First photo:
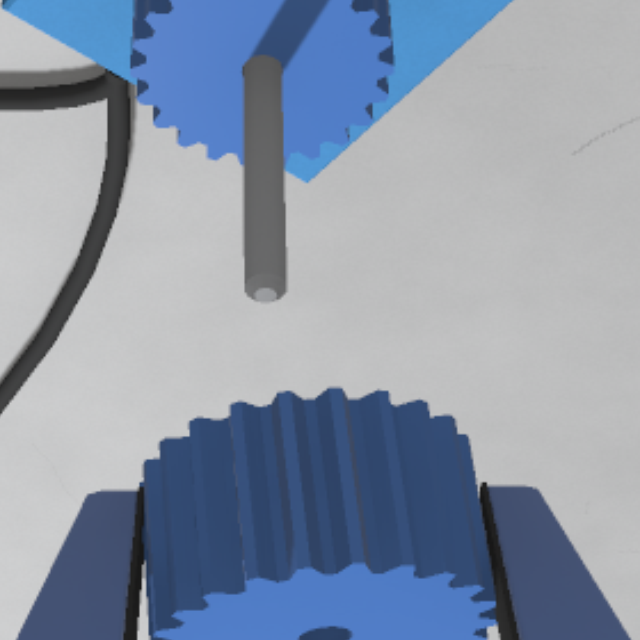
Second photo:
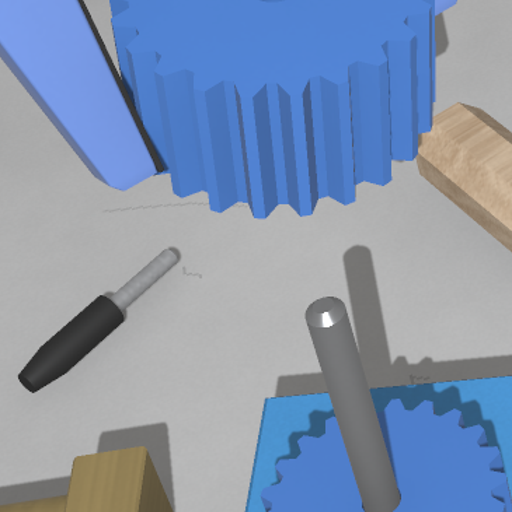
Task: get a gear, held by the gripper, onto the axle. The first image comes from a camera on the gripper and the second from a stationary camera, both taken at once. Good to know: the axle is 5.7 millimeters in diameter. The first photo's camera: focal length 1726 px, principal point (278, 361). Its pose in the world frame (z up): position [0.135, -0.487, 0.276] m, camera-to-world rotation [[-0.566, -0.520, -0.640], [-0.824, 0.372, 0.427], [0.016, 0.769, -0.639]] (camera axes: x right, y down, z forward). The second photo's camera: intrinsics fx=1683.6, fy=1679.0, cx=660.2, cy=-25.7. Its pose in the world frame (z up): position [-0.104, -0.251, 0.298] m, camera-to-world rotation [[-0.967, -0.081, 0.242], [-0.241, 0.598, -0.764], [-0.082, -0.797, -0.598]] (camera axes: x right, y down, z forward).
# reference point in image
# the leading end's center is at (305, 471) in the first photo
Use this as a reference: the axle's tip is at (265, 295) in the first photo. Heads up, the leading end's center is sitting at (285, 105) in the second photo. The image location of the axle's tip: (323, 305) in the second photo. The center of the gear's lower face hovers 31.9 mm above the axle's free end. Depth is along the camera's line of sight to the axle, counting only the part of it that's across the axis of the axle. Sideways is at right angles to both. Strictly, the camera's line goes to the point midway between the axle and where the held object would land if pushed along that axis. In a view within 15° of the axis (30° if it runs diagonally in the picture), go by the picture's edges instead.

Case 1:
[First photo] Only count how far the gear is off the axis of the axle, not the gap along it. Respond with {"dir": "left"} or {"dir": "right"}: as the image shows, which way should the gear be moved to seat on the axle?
{"dir": "left"}
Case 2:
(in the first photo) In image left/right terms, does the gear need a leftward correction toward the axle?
Yes
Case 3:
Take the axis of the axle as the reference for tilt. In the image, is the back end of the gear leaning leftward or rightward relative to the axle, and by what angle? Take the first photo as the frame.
Rightward, 4°
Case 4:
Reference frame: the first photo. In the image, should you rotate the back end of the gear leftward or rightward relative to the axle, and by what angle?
Leftward, 4°
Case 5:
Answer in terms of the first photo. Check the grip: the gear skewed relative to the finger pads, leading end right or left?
Left
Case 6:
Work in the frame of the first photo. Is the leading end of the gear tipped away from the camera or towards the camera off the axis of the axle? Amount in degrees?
Towards, 9°
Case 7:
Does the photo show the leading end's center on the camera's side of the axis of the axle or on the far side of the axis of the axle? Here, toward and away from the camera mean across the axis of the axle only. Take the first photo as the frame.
Camera's side
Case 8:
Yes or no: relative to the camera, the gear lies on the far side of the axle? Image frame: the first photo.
No
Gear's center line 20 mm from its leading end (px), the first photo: (324, 629)
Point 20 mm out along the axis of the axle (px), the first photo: (267, 415)
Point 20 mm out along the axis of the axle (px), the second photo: (292, 203)
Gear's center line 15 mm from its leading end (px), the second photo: (277, 21)
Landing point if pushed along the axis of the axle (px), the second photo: (333, 272)
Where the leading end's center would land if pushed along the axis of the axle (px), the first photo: (299, 273)
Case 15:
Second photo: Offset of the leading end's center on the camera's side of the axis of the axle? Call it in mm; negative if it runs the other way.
-5.6
